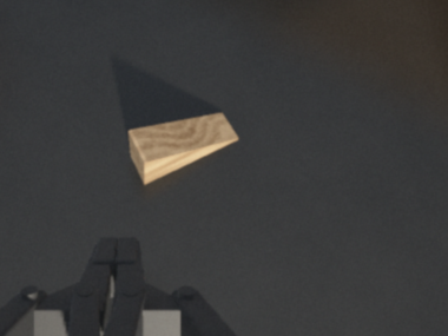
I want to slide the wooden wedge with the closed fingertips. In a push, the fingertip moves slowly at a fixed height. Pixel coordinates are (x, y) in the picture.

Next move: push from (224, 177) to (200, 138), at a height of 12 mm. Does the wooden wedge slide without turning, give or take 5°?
No.
